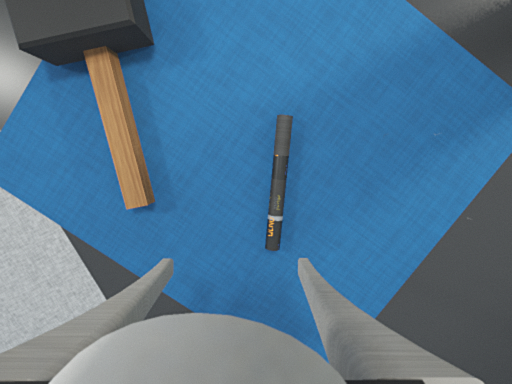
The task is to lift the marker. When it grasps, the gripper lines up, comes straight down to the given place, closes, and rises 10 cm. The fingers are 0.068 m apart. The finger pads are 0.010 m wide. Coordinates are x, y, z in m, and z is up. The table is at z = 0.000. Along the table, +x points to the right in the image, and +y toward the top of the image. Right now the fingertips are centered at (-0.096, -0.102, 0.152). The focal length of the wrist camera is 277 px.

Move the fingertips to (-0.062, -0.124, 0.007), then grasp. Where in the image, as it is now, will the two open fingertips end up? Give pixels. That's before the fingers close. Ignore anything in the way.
(244, 231) and (307, 231)

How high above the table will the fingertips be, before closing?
0.007 m

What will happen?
It's held firmly, and lifts cleanly.

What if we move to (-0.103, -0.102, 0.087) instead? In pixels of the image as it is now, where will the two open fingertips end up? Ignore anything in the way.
(187, 232) and (275, 232)

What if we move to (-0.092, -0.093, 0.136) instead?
(187, 241) and (300, 241)

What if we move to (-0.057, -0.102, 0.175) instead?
(241, 285) and (386, 284)

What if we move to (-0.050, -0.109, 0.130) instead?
(256, 261) and (363, 261)

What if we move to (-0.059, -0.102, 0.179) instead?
(238, 289) and (388, 289)

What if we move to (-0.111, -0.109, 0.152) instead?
(146, 278) and (270, 277)

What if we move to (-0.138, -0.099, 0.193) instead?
(36, 299) and (207, 299)

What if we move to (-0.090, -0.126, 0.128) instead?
(195, 287) and (300, 286)
